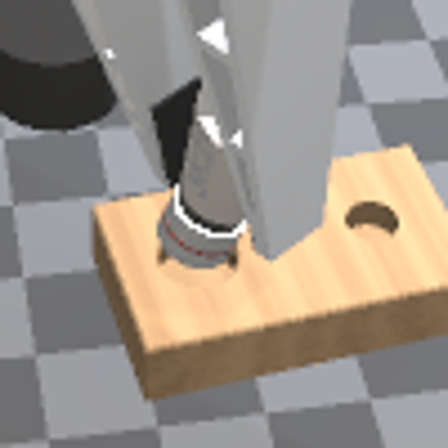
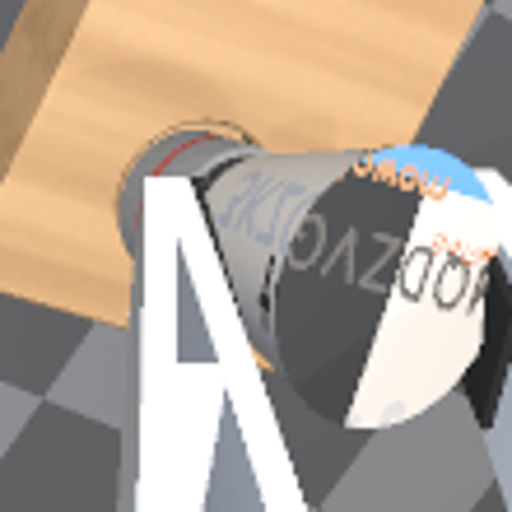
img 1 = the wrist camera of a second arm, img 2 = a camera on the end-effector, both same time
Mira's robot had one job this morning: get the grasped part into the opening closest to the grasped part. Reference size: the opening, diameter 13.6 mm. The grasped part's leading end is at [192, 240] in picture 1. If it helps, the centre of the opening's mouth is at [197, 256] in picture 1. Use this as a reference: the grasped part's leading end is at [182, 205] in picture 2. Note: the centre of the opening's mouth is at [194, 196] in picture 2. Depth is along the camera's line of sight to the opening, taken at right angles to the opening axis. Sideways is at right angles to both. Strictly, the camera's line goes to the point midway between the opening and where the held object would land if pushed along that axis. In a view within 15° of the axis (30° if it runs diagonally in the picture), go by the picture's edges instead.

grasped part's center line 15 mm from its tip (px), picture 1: [224, 182]
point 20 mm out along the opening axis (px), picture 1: [202, 172]
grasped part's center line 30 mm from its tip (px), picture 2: [393, 289]
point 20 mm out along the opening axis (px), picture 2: [273, 310]
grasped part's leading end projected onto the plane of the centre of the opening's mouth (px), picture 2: [175, 193]
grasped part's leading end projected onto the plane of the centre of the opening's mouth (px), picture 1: [192, 248]
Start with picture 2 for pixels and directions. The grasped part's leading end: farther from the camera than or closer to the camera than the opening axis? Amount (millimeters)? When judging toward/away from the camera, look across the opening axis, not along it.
closer, 1 mm
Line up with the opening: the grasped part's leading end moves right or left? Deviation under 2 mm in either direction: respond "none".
none
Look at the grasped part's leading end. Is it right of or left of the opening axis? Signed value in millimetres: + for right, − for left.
-1
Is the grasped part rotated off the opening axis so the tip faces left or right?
left
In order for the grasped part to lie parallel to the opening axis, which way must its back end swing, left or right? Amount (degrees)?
left, 18°
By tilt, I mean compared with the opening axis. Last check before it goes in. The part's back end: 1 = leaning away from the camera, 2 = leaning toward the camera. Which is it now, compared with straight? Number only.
2
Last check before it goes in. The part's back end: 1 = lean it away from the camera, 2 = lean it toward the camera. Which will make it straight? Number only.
1
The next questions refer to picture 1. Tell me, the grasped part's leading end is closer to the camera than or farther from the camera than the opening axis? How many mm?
farther, 2 mm
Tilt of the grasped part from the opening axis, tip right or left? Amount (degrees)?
left, 18°
